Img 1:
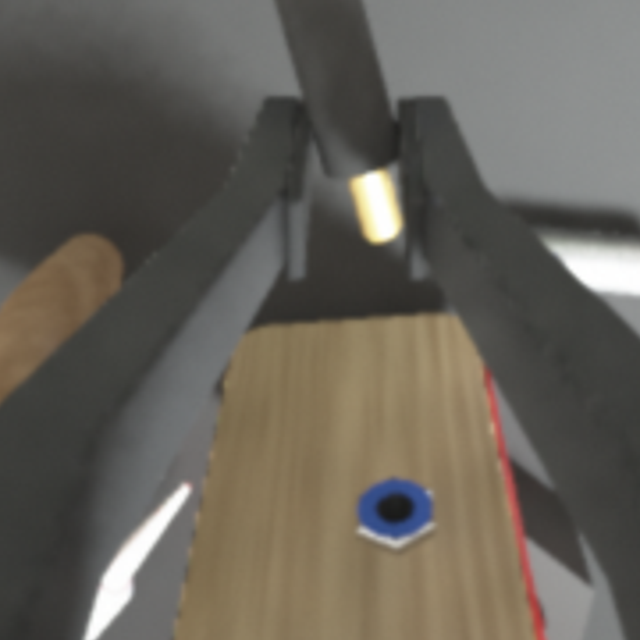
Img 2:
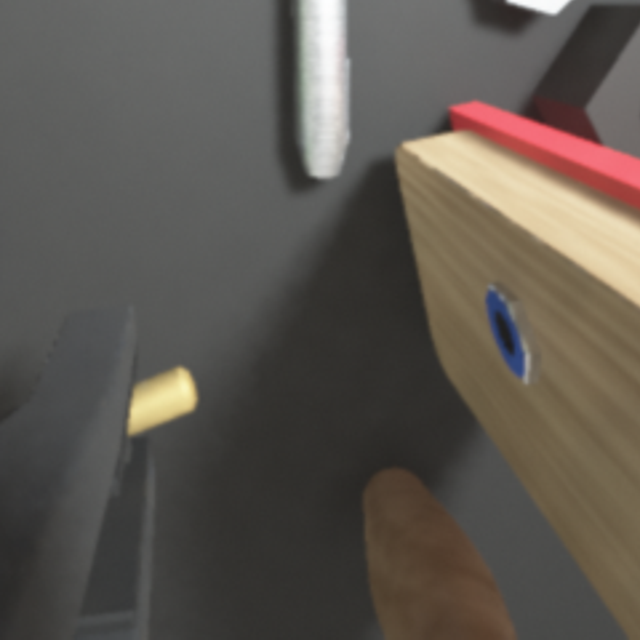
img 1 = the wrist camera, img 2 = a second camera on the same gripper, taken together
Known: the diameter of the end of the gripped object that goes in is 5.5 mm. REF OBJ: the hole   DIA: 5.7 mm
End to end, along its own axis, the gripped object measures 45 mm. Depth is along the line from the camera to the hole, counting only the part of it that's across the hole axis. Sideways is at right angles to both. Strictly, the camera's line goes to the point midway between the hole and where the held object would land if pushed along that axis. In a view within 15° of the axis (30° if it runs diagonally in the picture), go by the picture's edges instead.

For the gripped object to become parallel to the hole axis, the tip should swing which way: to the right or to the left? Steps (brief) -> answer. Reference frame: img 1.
Tip at (383, 232)
30 mm back along its center line: (326, 27)
If it were straight, that would be at (366, 21)
The difference has a component of 41.1 px to the left
At about 7.59 px/mm, that's 41.1 / 7.59 = 5.4 mm
Its back end leans asin(5.4 / 30) = 10° that way, so its tip points to the right
Answer: Left
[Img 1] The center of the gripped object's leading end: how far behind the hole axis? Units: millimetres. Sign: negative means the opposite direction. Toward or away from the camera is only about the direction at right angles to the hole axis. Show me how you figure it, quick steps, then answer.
Img 1: tip at (383, 232), hole at (395, 508)
Img 2: tip at (191, 385), hole at (504, 332)
Let g be the gap along the axis, d the offset away from img 1's camera, and s the offset to the right in img 1
s ≈ 1.5 mm
In img 1 it looks 31.7 mm out along the axis: 0.74 g + 0.67 d = 31.7
In img 2 it looks 40.6 mm out along the axis: 0.96 g + 0.25 d - 0.13 s = 40.6
Solving: g = 42.4 mm, d = 0.5 mm
Answer: 0.5
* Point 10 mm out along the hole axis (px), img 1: (390, 446)
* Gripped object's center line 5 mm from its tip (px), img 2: (156, 399)
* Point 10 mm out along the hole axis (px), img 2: (431, 348)
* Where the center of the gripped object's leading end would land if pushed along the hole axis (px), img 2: (501, 321)
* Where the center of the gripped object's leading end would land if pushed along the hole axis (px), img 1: (405, 506)
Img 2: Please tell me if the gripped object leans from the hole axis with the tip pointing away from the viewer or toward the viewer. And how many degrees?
Toward, 5 deg
